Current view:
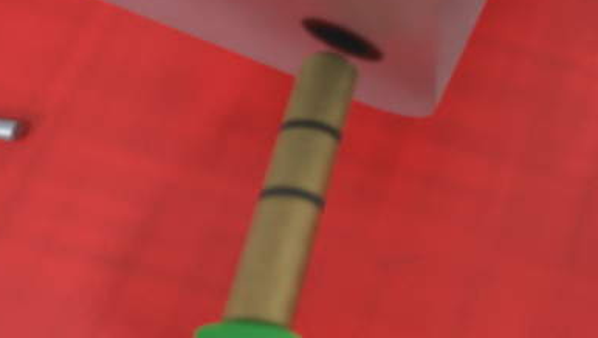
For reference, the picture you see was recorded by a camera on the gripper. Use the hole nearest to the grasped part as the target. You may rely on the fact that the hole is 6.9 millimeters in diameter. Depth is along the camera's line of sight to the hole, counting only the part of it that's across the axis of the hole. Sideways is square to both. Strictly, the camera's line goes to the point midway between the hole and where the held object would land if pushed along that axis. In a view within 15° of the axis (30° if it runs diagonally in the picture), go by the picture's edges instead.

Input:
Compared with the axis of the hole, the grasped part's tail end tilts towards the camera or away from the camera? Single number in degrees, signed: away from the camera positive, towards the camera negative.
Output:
-17
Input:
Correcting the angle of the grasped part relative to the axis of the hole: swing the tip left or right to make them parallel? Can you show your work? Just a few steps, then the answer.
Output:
Tip at (331, 62)
20 mm back along its center line: (283, 233)
If it were straight, that would be at (238, 234)
The difference has a component of 38.0 px right
At about 10.27 px/mm, that's 38.0 / 10.27 = 3.7 mm
Its tail end leans asin(3.7 / 20) = 11° that way, so its tip points left
=> right
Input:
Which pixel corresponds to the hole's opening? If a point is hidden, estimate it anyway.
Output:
(342, 40)
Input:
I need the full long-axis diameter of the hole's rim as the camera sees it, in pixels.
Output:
62 px
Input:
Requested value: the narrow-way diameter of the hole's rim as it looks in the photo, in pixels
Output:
17 px
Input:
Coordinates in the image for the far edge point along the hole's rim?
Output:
(338, 47)
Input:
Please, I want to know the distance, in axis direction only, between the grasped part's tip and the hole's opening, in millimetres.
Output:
2.9 mm
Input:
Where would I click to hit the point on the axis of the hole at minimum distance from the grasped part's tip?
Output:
(330, 62)
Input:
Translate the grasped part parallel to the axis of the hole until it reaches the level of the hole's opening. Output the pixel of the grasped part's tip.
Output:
(343, 40)
